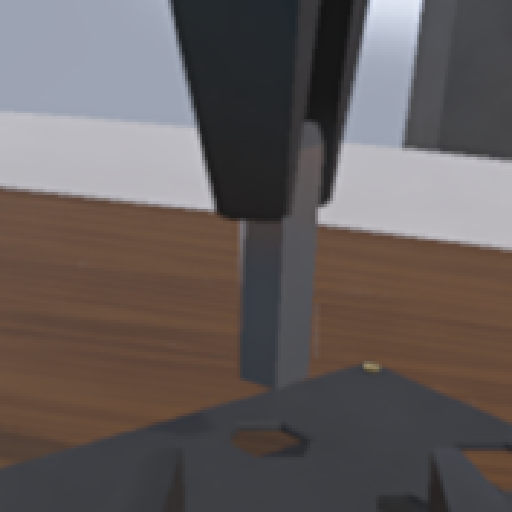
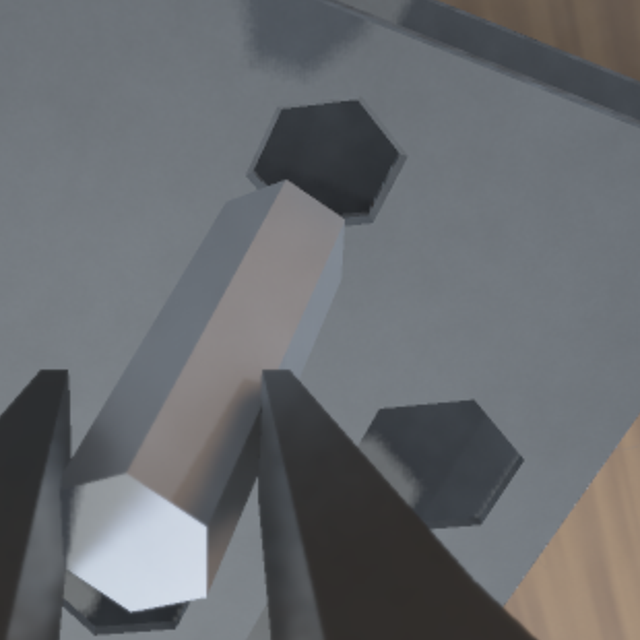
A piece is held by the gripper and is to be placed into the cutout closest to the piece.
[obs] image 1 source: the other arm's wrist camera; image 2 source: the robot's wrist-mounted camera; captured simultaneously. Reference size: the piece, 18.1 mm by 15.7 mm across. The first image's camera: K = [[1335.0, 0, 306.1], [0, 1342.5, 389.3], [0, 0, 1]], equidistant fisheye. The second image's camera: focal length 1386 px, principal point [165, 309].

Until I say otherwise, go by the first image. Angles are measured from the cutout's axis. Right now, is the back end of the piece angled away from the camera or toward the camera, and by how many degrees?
Toward the camera, 15.2 degrees
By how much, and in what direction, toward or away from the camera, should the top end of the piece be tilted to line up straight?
15.2° away from the camera
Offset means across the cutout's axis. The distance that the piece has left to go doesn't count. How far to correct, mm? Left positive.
-1.4 mm
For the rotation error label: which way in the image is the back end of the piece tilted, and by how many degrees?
Left, 3.1°
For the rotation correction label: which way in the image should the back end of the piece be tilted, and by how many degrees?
Right, 3.1°
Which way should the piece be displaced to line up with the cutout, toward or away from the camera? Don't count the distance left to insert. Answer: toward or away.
away
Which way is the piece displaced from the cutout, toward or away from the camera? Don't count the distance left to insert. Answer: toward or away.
toward
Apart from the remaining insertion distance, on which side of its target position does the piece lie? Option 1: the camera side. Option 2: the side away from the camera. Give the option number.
1
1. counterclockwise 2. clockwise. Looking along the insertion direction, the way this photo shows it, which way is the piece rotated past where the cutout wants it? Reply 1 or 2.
1
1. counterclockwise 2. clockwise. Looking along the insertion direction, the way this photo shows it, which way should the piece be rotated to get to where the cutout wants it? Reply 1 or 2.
2
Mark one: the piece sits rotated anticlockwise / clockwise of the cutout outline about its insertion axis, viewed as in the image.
anticlockwise
